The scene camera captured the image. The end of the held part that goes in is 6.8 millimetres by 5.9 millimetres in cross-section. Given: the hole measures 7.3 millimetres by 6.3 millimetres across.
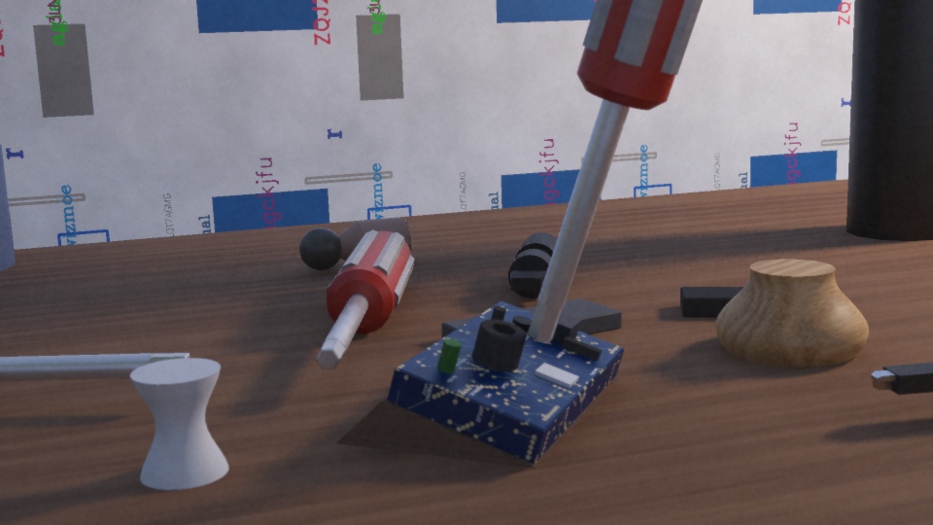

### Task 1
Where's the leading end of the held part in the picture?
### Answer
(539, 338)
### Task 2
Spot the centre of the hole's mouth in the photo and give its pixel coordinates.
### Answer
(503, 328)
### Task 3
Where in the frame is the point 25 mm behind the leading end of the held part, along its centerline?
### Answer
(568, 248)
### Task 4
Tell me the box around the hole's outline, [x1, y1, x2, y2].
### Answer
[490, 323, 516, 334]
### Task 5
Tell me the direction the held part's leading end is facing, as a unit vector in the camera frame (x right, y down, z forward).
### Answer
[-0.27, 0.91, 0.31]
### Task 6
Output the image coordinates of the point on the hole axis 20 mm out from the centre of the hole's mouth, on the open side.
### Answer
(523, 256)
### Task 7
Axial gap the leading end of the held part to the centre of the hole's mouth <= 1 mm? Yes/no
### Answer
yes
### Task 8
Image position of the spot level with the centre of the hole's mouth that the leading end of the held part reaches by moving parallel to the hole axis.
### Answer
(539, 338)
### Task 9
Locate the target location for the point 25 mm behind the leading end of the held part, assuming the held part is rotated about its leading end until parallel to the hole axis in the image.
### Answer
(565, 247)
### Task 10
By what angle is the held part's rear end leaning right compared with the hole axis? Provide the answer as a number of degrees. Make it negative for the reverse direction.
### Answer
+2
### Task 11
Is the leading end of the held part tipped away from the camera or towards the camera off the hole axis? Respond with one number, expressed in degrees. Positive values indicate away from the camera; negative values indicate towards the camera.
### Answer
0
